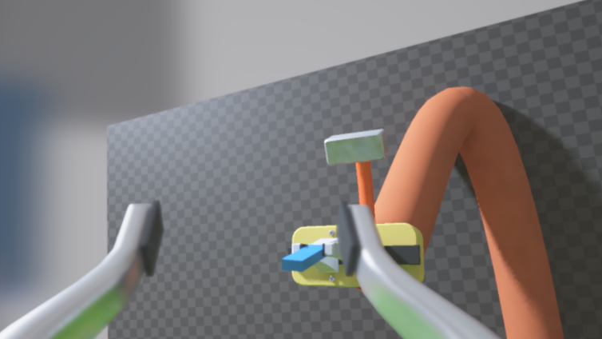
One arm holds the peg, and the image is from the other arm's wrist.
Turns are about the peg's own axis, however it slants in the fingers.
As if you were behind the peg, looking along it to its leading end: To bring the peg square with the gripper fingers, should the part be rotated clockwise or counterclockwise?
clockwise
